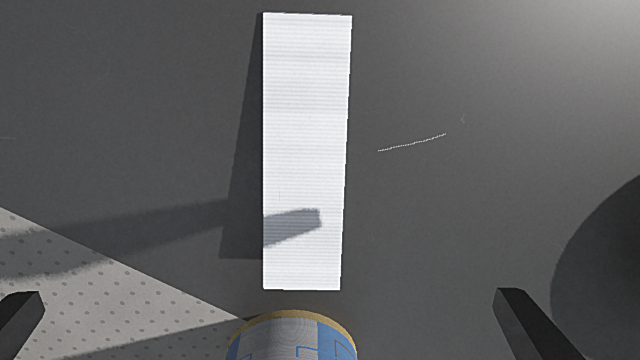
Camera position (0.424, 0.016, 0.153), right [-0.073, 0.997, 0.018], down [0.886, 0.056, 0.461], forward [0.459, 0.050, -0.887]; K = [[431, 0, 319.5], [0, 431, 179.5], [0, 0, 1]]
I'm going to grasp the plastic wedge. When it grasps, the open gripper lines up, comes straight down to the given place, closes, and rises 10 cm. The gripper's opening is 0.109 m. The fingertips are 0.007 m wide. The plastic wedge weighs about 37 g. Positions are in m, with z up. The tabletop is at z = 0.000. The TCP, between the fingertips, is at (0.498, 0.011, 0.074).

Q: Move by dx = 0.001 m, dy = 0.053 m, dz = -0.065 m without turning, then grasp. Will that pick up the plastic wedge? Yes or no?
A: No
